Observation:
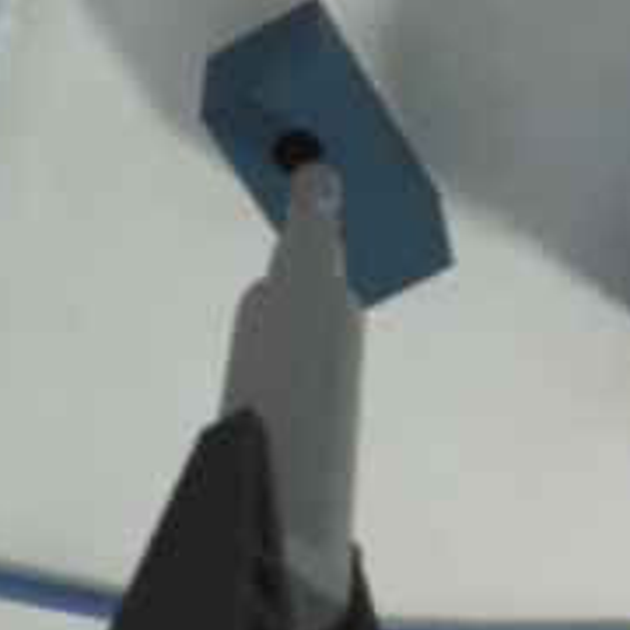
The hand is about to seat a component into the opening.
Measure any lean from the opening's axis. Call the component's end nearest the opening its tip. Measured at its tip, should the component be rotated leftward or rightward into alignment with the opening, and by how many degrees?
Leftward, 5°
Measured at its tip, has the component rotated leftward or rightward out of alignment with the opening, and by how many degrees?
Rightward, 5°
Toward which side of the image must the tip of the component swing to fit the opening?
Left
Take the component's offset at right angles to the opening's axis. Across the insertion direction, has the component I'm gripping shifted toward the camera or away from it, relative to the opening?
It has shifted away from the camera.
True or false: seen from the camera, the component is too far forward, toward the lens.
False
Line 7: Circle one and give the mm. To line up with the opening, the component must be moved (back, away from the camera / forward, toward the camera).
Forward, toward the camera, 3.0 mm
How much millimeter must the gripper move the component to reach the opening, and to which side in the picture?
2.5 mm to the left
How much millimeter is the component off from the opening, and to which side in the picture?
2.5 mm to the right
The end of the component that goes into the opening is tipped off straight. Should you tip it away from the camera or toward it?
away
